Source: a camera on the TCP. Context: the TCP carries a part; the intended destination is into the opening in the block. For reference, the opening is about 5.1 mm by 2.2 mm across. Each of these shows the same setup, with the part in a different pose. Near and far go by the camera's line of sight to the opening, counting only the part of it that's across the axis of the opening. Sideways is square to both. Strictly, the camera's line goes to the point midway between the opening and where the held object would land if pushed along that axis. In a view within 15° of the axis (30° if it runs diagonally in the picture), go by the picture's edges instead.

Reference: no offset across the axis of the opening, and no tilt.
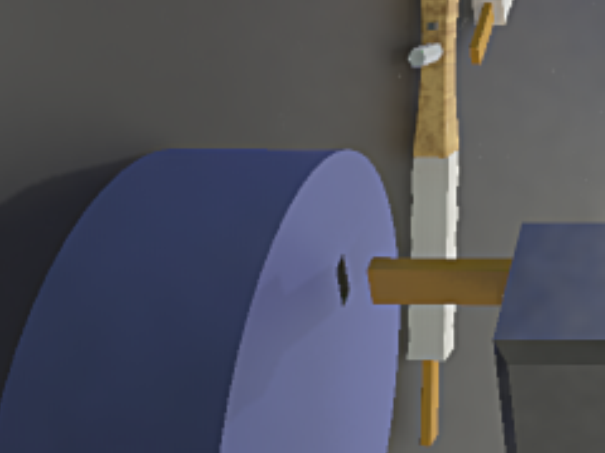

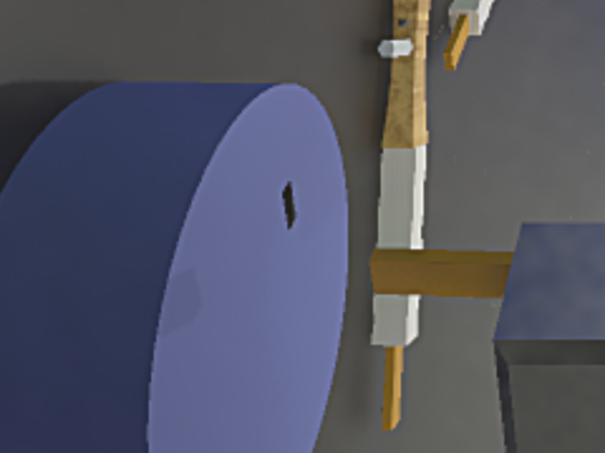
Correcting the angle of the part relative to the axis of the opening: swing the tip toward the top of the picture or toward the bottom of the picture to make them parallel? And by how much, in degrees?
Down, 1°

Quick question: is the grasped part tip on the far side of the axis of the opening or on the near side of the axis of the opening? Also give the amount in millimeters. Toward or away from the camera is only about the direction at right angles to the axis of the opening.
Near side, 8.0 mm

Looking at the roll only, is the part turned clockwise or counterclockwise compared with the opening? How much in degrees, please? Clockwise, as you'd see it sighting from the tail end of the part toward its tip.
Counterclockwise, 4°

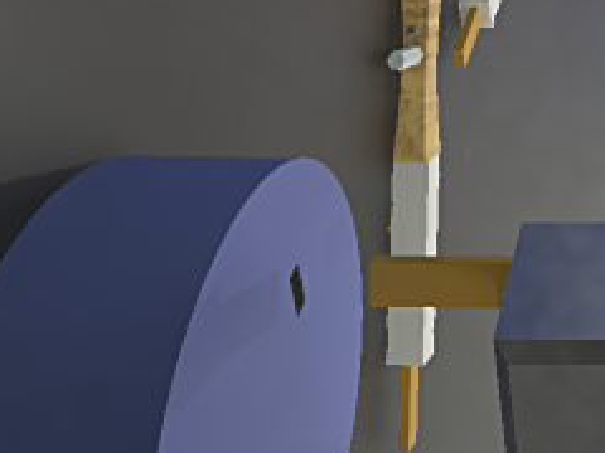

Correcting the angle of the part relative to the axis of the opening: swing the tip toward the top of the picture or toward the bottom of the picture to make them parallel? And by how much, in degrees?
0°

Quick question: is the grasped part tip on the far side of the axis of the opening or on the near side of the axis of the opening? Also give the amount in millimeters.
Far side, 1.0 mm

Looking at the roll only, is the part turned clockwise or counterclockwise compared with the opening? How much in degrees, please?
Clockwise, 23°

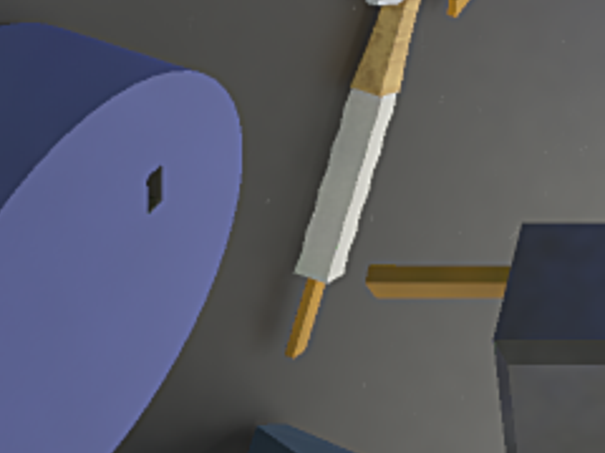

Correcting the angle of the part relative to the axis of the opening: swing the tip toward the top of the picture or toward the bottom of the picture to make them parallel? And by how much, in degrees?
Up, 17°

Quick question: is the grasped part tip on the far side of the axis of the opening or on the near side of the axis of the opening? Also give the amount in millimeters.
Near side, 3.6 mm

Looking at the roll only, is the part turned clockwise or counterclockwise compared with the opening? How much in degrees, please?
Counterclockwise, 26°

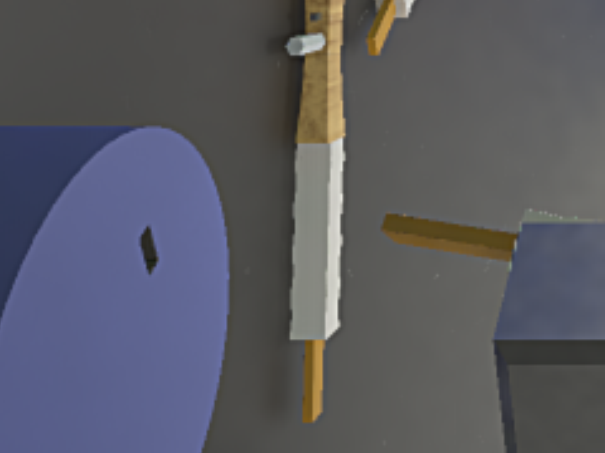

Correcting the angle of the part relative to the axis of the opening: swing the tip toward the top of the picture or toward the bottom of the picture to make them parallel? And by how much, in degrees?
Down, 8°

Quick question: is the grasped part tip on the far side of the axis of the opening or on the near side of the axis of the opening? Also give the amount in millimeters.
Near side, 1.7 mm

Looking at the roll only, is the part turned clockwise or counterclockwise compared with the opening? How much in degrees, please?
Counterclockwise, 30°

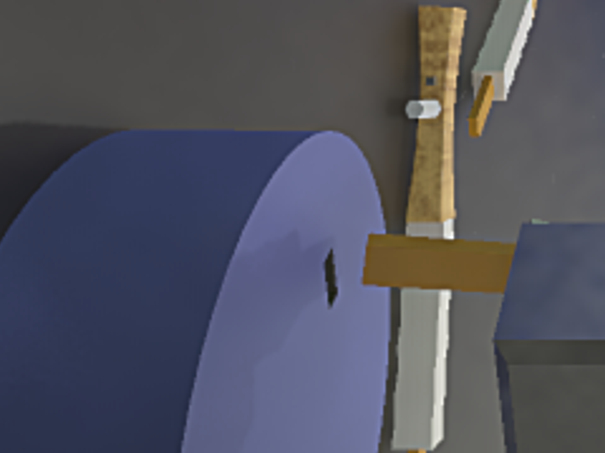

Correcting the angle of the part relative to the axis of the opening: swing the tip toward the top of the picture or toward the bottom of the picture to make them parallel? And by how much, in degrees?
Down, 3°

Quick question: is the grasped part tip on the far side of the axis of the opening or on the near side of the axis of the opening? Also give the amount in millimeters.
Far side, 2.6 mm

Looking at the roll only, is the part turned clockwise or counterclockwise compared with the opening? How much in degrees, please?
Counterclockwise, 2°
